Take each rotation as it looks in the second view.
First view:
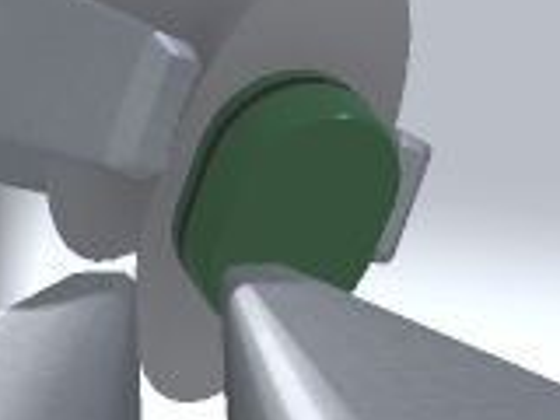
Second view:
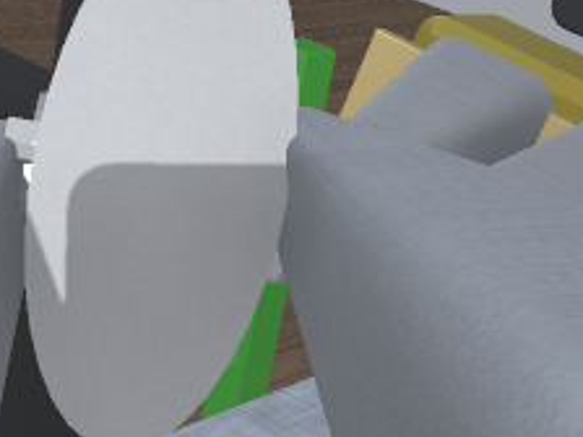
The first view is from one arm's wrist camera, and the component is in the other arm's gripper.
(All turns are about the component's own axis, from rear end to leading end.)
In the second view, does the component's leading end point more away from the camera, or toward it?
Away

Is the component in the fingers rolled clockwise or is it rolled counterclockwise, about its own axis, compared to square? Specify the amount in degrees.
Clockwise, 13°

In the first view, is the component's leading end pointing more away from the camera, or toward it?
Toward
